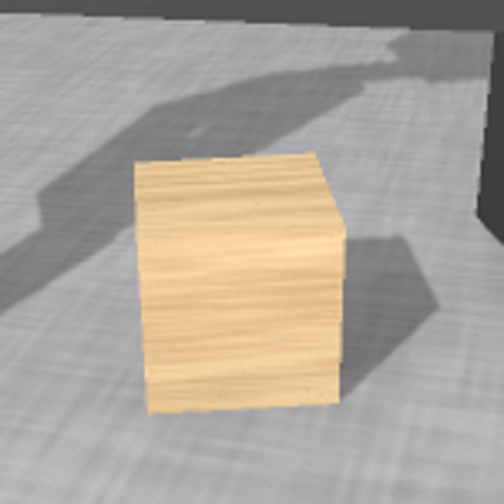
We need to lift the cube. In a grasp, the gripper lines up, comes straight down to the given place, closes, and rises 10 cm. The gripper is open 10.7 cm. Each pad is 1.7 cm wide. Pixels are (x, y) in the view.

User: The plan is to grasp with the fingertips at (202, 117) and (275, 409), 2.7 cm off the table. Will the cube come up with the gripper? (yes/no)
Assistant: yes
